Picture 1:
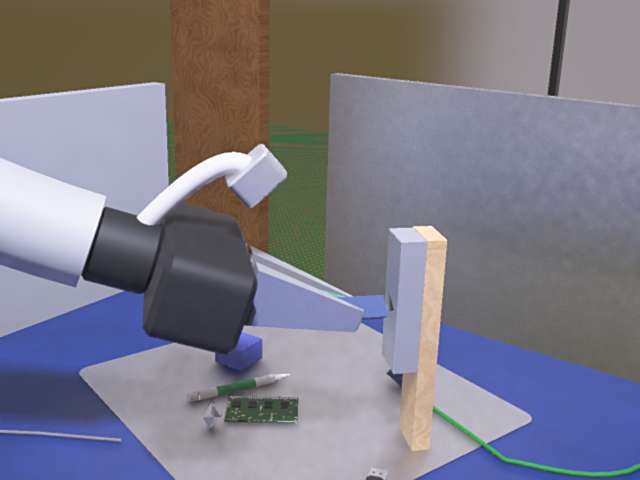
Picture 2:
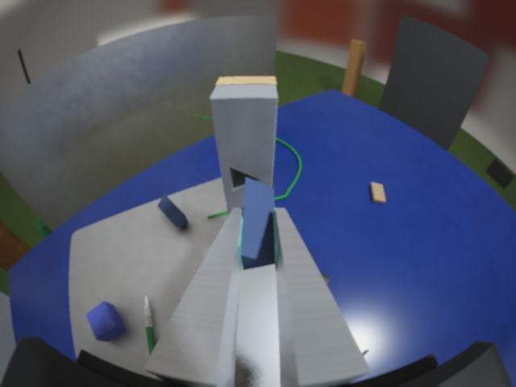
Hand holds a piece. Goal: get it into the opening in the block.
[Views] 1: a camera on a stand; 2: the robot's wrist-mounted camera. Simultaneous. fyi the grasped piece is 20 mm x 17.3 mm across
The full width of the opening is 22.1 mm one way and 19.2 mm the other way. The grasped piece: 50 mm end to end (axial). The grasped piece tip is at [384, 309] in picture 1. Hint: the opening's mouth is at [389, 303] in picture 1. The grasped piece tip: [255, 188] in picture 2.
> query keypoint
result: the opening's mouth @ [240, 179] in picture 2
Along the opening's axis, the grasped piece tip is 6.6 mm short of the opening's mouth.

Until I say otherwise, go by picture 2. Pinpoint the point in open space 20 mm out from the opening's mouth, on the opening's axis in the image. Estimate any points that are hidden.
[238, 203]
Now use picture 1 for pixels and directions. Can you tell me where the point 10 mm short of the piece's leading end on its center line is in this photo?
[371, 310]
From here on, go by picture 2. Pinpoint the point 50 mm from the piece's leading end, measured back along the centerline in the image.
[253, 263]
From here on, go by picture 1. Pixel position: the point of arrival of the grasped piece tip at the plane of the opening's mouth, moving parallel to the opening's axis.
[392, 309]
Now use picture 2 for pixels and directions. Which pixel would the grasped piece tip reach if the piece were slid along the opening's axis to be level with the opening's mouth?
[255, 180]
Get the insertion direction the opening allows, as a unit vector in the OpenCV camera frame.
[0.01, -0.75, 0.66]
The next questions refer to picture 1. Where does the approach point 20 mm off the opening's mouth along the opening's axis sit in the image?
[364, 304]
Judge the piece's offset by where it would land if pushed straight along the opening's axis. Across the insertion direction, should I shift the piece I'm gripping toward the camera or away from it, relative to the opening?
I should shift it away from the camera.
